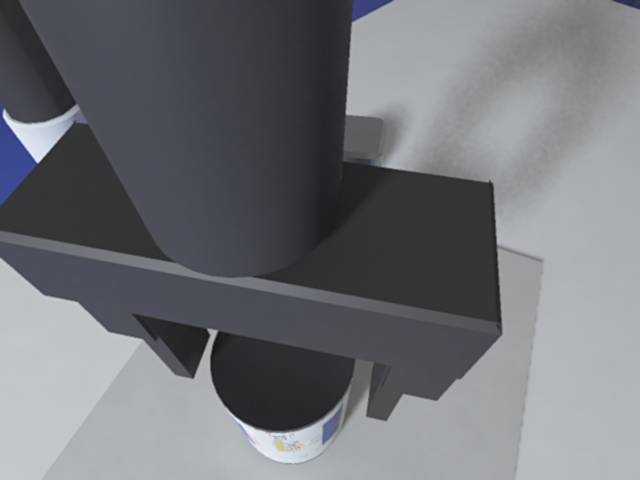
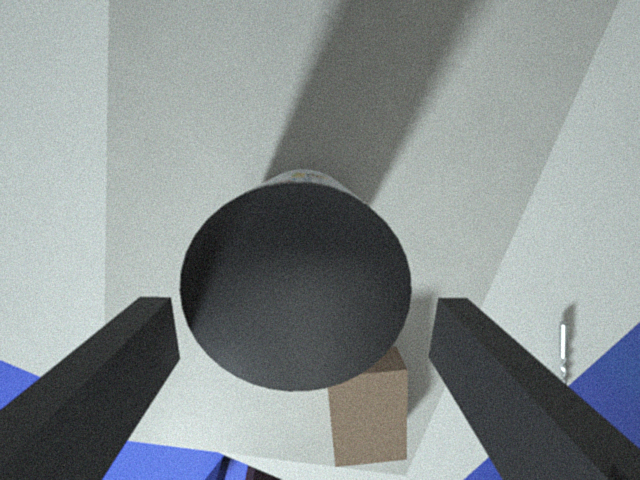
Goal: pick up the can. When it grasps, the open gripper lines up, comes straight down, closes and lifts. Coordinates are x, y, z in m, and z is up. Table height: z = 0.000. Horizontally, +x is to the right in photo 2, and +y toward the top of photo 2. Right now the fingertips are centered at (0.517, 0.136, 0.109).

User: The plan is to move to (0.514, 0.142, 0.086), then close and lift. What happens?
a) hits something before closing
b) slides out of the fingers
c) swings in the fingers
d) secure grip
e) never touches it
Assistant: d
